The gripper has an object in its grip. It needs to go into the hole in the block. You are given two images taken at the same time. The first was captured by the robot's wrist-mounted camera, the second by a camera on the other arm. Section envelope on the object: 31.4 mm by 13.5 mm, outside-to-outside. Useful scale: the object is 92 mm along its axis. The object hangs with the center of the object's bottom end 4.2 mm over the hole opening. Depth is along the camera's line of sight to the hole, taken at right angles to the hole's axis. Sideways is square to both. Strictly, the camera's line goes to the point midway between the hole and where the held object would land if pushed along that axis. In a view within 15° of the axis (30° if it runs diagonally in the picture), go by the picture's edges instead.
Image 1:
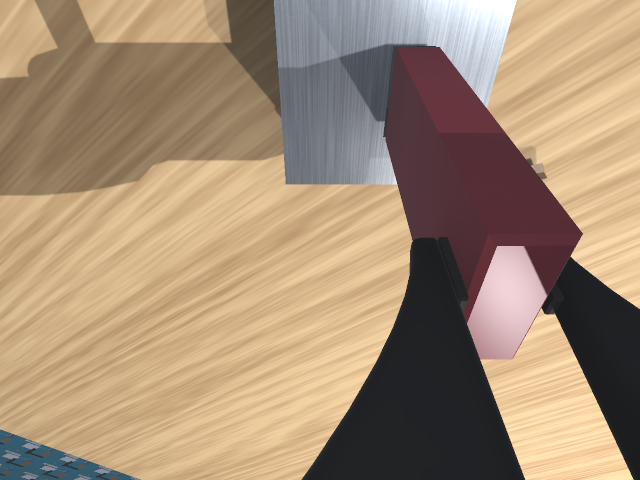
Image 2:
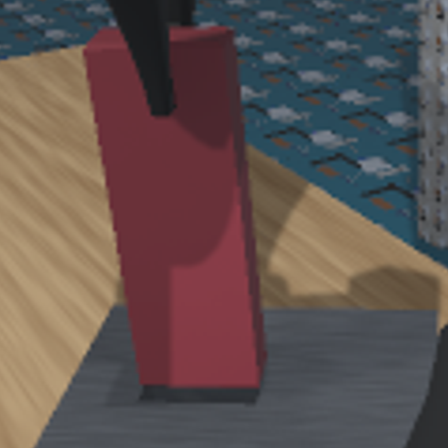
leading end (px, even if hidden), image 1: (409, 95)
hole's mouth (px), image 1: (407, 94)
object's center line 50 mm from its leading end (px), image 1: (445, 175)
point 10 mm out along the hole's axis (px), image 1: (412, 106)
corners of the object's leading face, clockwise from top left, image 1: (398, 50), (434, 50), (419, 135), (388, 135)
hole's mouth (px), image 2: (201, 388)
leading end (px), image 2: (205, 375)
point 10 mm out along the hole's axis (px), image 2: (198, 357)
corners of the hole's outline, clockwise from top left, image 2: (150, 372), (264, 375), (256, 404), (137, 401)
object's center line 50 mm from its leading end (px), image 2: (182, 205)
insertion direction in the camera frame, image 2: [0.02, 0.86, 0.51]
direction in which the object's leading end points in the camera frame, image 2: [0.03, 0.86, 0.52]
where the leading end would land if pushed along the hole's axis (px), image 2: (206, 388)
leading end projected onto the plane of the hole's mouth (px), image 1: (407, 91)

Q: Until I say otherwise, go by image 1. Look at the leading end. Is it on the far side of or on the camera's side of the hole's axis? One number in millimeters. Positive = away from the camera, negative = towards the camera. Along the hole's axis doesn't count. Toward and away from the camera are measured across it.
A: -1.2

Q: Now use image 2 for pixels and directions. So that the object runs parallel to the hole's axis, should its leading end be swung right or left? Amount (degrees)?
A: left, 1 degree
